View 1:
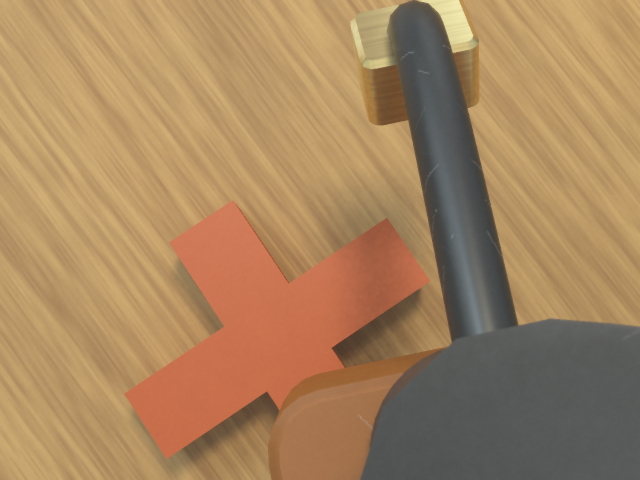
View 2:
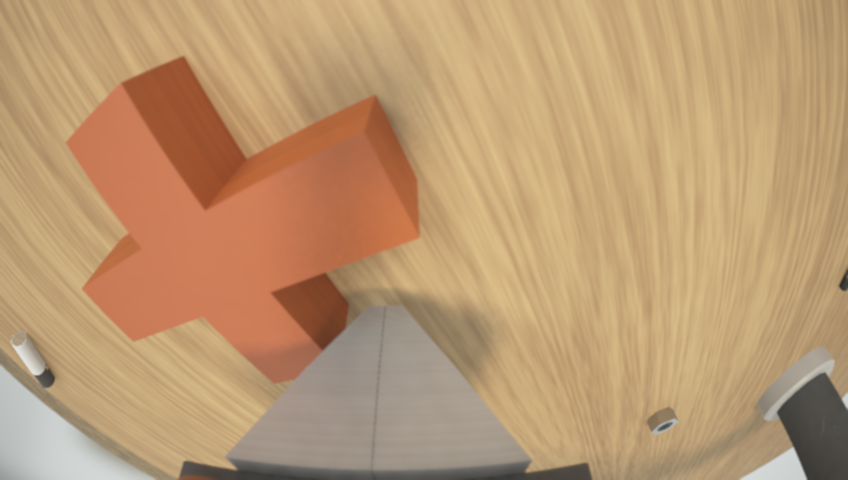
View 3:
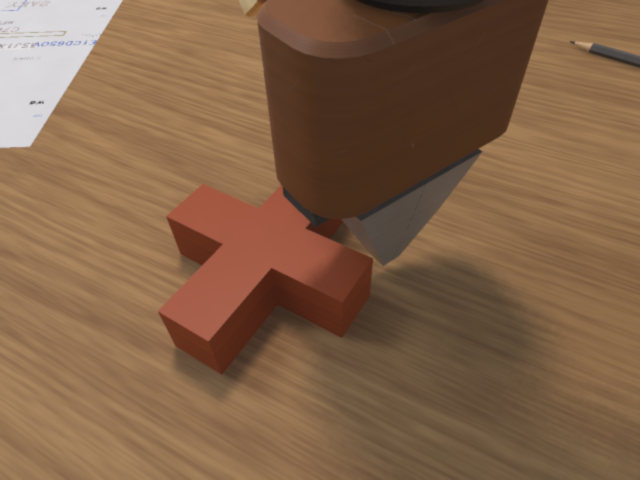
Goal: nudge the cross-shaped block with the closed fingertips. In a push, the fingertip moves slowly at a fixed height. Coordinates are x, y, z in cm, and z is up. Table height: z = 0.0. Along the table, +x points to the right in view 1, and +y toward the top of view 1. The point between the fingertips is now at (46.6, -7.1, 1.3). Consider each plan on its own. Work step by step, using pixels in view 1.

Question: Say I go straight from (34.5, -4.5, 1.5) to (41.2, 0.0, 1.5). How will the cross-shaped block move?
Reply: Center of mass: (279, 335)
Path: (95, 329) to (276, 208)
Looking along the push, its line passes 4.0 cm left of the center of mass.
Pushing on the left turns it clockwise.
Answer: It slides, and turns clockwise by about 45° (seen from above).

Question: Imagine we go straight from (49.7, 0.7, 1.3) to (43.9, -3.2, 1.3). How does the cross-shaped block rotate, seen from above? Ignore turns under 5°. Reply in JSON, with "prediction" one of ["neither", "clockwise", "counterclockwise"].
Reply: Center of mass: (279, 335)
Path: (501, 190) to (347, 294)
Looking along the push, its line passes 0.1 cm left of the center of mass.
That leaves almost no lever to turn it.
Answer: {"prediction": "neither"}

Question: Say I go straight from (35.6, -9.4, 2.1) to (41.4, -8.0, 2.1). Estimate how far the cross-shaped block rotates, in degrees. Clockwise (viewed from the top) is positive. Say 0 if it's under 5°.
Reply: Center of mass: (279, 335)
Path: (118, 466) to (281, 426)
Looking along the push, its line passes 3.2 cm right of the center of mass.
Pushing on the right turns it counterclockwise.
Answer: -28
